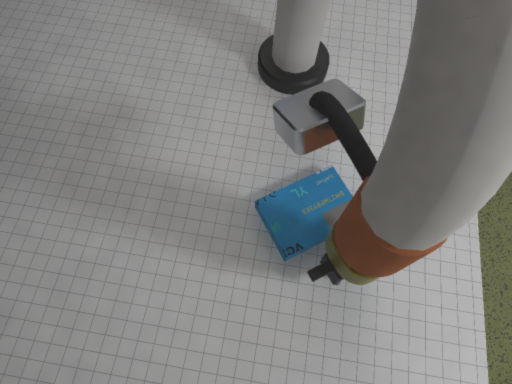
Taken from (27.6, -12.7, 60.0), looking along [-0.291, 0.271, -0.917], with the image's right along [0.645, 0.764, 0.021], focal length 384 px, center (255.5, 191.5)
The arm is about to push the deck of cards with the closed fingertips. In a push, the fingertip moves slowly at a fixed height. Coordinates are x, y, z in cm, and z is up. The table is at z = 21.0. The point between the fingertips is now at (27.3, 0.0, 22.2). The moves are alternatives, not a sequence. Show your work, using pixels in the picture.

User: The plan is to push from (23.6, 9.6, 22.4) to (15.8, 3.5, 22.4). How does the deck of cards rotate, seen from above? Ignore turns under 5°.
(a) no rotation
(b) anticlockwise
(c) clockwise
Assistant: Center of mass: (308, 211)
Path: (381, 183) to (292, 166)
Looking along the push, its line passes 4.7 cm right of the center of mass.
Pushing on the right turns it counterclockwise.
Answer: b

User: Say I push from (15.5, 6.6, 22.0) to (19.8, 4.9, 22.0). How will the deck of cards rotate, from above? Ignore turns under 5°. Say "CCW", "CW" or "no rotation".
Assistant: Center of mass: (308, 211)
Path: (309, 150) to (325, 185)
Looking along the push, its line passes 2.9 cm left of the center of mass.
Pushing on the left turns it clockwise.
Answer: CW

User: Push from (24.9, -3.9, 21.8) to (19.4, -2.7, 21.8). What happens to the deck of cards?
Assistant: Center of mass: (308, 211)
Path: (297, 273) to (270, 226)
Looking along the push, its line passes 4.3 cm left of the center of mass.
Pushing on the left turns it clockwise.
Answer: It slides, and turns clockwise by about 40° (seen from above).

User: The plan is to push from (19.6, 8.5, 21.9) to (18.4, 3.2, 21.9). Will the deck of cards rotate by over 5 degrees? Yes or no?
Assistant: Center of mass: (308, 211)
Path: (346, 166) to (305, 185)
Looking along the push, its line passes 2.8 cm right of the center of mass.
Pushing on the right turns it counterclockwise.
Answer: Yes
